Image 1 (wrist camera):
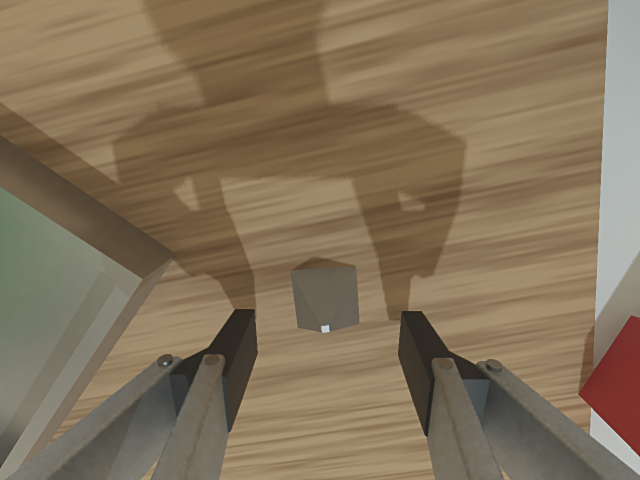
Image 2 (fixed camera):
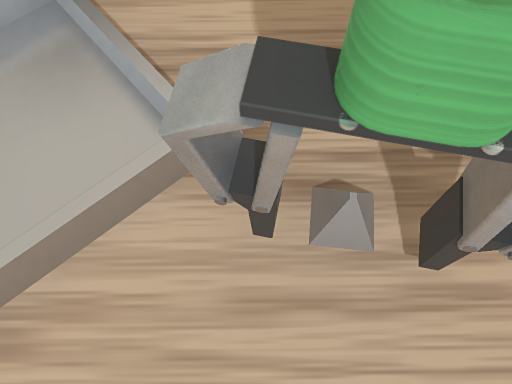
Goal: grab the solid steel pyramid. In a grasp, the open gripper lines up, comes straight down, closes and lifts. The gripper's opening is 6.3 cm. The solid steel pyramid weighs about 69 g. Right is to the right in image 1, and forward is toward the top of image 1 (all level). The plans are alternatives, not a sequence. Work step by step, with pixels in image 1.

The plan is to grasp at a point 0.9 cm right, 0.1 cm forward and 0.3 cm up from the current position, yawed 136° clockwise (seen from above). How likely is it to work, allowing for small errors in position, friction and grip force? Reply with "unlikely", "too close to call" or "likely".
Open fingertips: (296, 375) and (405, 288)
Their height above the table: 1.7 cm
Way in: clear.
The fingers overlap it by 1.0 cm from their tips.
They meet a corner or a slope.
That's too steep for friction to hold.
Answer: unlikely

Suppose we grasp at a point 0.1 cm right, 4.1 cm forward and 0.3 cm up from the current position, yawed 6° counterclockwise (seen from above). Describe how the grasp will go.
Open fingertips: (251, 254) and (410, 240)
Their height above the table: 1.6 cm
Way in: clear.
Between the pads: nothing. They close 1.2 cm to the side of it.
Answer: The fingers miss it, and close on air.
